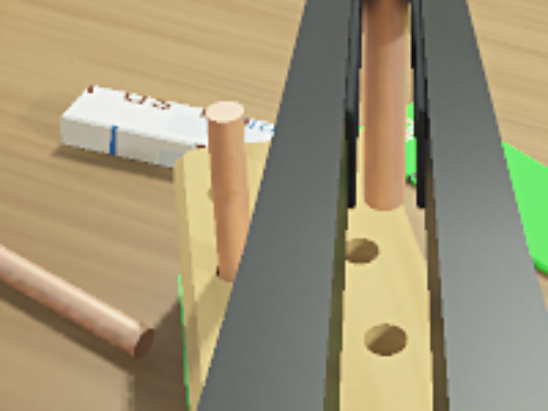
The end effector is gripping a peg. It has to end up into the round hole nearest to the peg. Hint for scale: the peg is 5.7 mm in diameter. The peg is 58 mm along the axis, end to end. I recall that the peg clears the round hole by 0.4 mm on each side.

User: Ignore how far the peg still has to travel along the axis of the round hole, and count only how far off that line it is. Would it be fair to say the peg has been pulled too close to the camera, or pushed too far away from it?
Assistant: pulled
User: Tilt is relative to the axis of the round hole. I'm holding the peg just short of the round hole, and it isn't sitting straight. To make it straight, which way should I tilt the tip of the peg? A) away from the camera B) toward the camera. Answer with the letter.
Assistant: B
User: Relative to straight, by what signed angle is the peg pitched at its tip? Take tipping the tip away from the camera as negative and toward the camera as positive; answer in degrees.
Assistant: -4°
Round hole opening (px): (385, 339)
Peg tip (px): (384, 197)
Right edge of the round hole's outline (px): (407, 339)
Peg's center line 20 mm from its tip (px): (385, 78)
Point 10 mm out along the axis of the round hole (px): (385, 287)
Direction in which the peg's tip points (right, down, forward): [-0.01, 0.87, 0.49]
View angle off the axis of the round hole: 46°
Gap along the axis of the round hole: 27.6 mm
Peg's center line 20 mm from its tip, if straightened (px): (384, 72)
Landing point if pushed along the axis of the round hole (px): (384, 348)
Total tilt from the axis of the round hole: 4°
